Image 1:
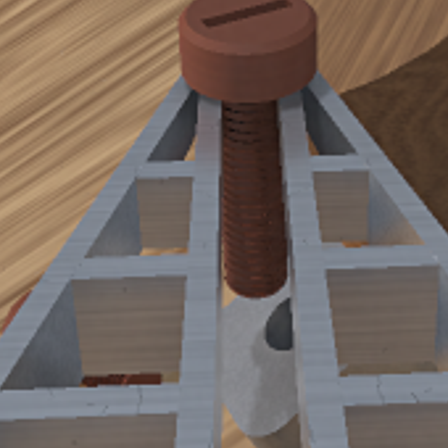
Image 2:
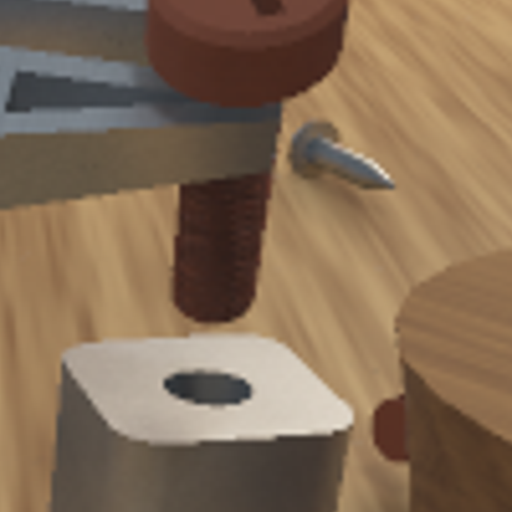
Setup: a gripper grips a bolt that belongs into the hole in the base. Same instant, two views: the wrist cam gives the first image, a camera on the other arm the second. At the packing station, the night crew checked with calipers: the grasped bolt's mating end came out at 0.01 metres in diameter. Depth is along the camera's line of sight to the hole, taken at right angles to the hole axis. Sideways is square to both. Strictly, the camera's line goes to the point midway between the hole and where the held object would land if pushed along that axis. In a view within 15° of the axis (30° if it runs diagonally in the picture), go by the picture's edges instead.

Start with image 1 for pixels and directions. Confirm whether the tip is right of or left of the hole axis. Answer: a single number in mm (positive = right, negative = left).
-0.4

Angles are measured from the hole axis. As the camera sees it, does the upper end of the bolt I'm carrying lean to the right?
Yes
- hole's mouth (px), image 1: [293, 321]
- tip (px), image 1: [256, 277]
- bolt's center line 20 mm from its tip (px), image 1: [252, 169]
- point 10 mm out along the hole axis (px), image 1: [261, 279]
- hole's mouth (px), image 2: [208, 387]
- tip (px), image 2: [212, 294]
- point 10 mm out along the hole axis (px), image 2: [218, 308]
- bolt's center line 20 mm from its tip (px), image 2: [227, 169]
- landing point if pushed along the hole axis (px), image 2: [200, 386]
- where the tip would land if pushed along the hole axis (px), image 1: [293, 325]
